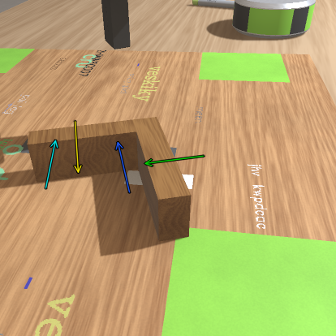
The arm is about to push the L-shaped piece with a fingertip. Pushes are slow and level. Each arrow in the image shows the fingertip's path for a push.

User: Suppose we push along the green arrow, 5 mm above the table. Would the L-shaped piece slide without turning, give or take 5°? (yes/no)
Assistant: no
